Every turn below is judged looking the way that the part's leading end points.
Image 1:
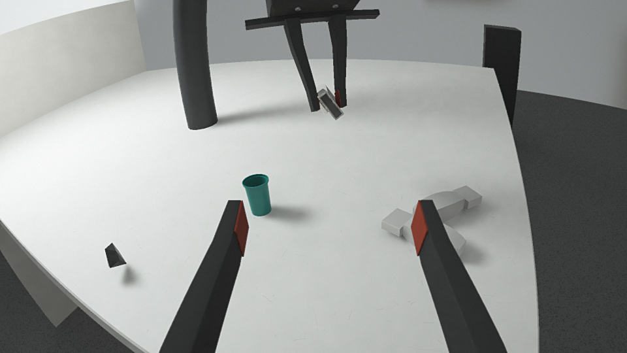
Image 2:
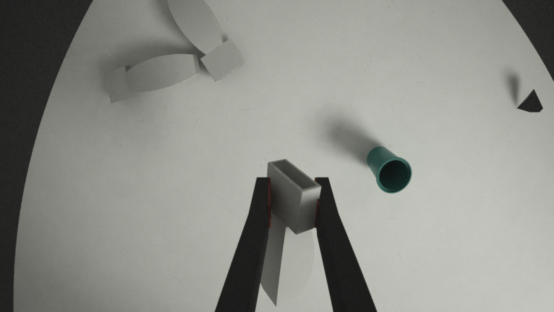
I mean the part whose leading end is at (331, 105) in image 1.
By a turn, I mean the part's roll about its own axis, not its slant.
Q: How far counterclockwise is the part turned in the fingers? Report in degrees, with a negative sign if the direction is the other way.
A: -32
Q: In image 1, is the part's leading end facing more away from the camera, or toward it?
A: toward
